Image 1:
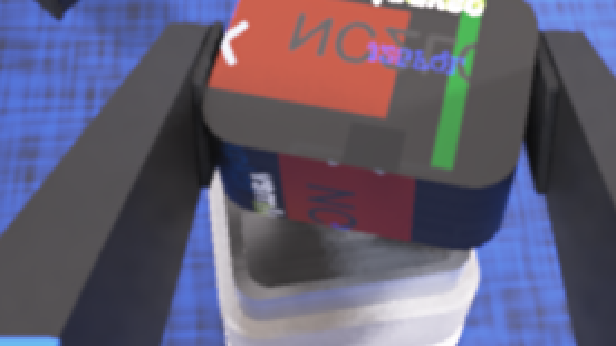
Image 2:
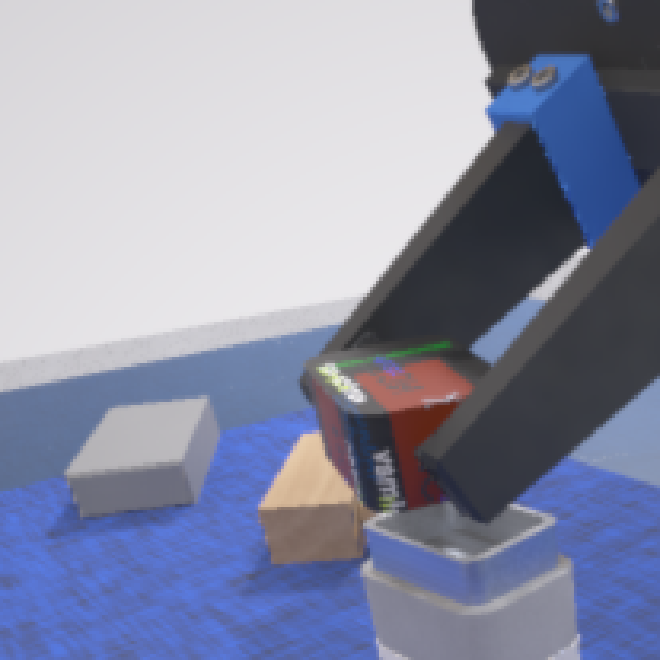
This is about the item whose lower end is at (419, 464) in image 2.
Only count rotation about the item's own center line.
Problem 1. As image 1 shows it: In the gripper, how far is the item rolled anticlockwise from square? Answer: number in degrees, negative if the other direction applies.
-10.6
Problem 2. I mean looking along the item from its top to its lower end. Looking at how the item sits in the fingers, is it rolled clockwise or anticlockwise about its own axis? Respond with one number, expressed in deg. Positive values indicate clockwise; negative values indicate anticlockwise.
10.6
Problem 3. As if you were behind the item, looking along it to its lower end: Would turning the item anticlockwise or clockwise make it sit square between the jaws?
anticlockwise
